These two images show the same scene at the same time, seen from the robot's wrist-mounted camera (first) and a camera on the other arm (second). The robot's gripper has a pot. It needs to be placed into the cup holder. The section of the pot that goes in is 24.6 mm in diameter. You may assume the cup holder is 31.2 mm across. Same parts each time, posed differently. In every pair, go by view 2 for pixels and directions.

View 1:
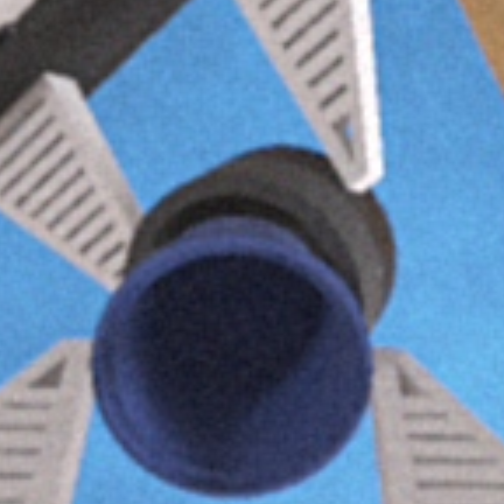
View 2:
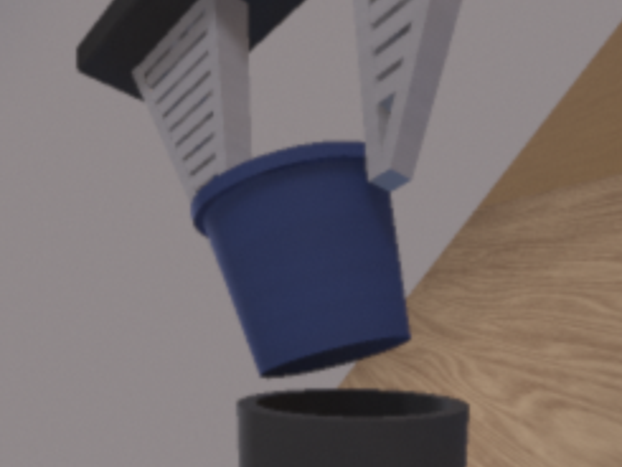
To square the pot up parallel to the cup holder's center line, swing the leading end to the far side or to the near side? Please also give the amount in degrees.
far side, 11°
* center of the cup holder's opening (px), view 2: (353, 401)

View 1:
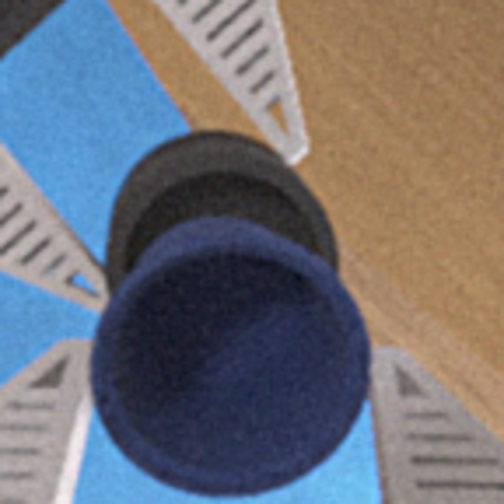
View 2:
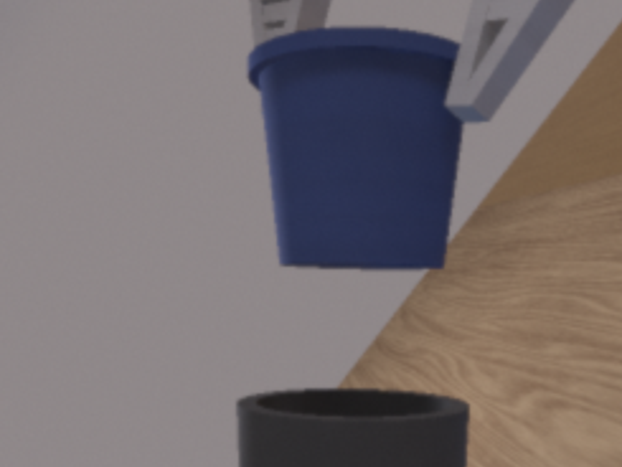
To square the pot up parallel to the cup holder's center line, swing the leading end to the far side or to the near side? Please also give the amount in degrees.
0°
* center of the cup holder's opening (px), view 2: (353, 401)

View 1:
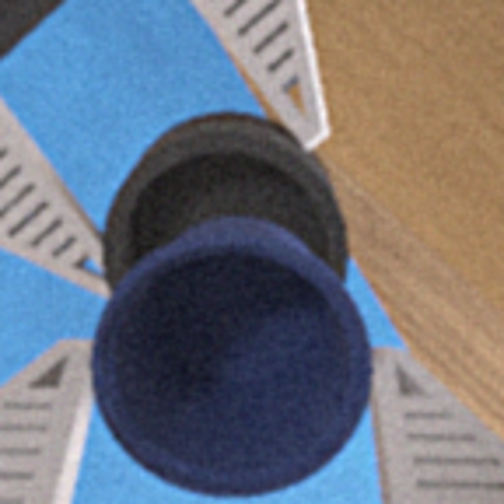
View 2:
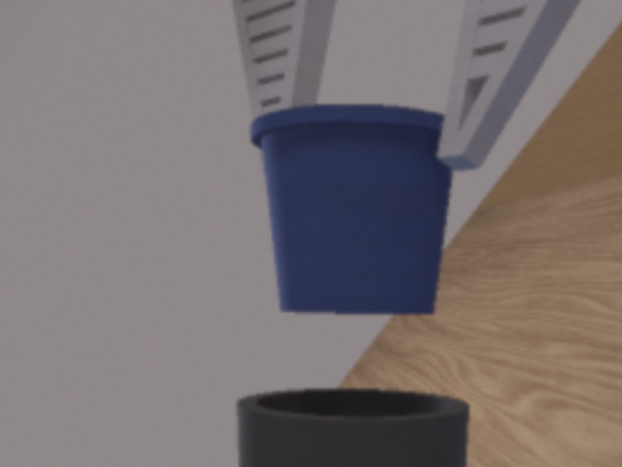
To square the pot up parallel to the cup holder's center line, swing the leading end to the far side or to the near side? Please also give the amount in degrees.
0°
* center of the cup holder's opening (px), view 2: (353, 401)

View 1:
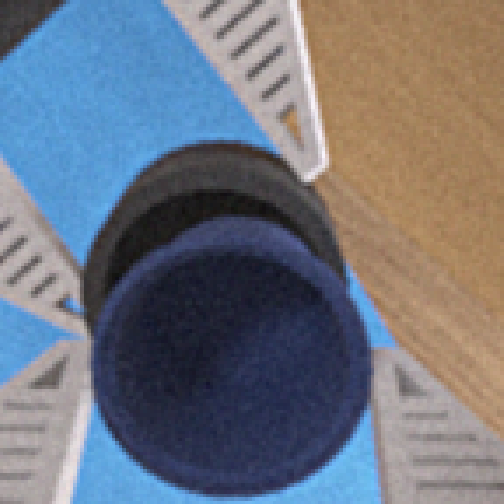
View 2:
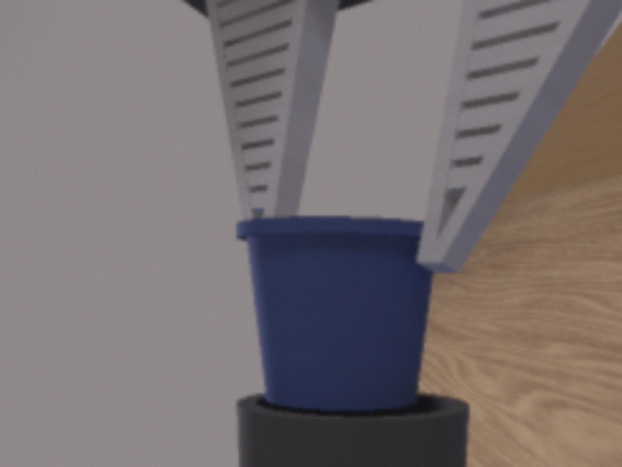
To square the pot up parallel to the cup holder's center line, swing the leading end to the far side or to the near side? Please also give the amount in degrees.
0°
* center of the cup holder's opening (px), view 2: (353, 401)

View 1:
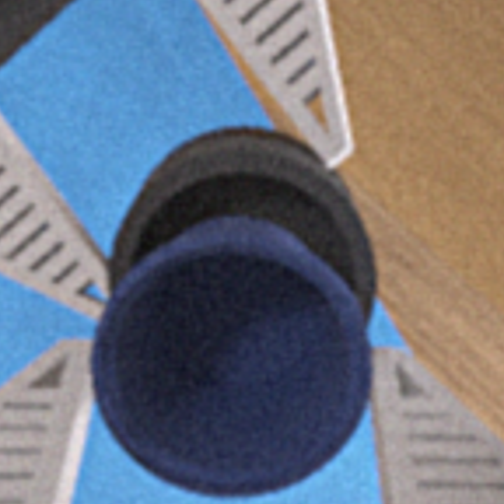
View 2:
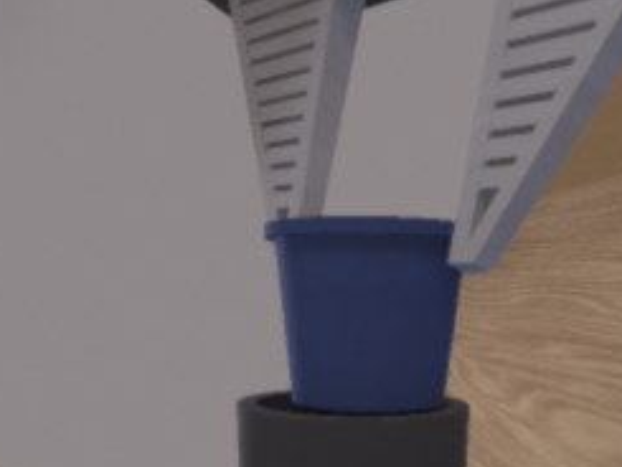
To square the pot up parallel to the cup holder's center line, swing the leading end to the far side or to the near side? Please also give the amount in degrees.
0°
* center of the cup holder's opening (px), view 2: (353, 401)
